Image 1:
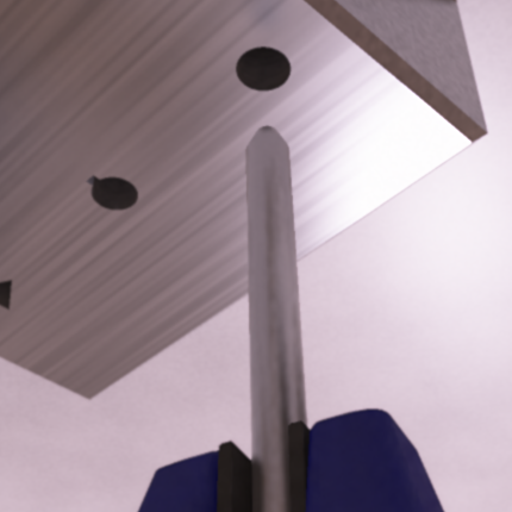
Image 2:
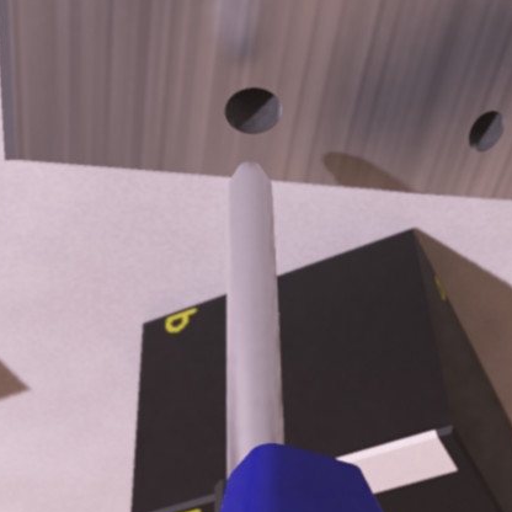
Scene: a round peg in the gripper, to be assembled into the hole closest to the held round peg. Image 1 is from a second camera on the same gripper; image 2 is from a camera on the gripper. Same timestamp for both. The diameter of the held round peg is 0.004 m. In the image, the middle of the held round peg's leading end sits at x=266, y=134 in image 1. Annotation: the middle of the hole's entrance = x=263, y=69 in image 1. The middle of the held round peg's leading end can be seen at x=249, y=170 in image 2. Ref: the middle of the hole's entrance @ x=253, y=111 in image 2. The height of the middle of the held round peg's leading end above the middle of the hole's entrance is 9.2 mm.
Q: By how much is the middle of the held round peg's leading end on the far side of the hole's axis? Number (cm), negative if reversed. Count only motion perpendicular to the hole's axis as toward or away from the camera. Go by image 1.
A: 0.06

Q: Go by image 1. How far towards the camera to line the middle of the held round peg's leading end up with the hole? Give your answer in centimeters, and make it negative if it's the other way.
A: 0.06

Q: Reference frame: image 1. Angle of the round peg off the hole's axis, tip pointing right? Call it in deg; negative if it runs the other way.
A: -2

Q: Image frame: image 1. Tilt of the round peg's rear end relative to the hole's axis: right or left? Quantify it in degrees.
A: right, 2 deg

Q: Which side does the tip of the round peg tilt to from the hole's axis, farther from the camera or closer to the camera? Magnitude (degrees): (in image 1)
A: farther, 1 deg

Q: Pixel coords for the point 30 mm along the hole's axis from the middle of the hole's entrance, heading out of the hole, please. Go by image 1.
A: x=262, y=304

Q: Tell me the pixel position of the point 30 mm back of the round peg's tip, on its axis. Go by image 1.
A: x=278, y=404

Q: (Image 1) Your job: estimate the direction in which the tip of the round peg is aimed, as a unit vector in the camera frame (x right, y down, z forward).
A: [-0.03, -0.71, 0.70]

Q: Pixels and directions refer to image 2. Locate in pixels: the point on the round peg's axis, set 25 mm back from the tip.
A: x=254, y=399

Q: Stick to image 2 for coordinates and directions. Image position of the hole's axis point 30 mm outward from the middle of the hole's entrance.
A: x=264, y=350

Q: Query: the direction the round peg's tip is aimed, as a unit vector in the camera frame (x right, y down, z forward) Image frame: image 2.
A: [-0.01, -0.74, 0.68]

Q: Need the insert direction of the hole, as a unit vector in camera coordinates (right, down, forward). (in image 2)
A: [-0.02, -0.71, 0.70]

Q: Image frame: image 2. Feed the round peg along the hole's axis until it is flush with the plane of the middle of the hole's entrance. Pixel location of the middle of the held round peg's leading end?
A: x=246, y=109

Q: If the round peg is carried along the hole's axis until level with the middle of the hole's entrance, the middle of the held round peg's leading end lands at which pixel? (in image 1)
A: x=266, y=74

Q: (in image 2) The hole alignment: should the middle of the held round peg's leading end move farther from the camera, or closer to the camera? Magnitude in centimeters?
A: farther, 0.03 cm

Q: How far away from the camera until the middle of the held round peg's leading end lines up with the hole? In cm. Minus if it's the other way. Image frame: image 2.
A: 0.03

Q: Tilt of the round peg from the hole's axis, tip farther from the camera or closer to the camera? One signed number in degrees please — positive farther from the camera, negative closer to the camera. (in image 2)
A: -2

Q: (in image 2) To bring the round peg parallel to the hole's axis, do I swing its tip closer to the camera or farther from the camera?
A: farther
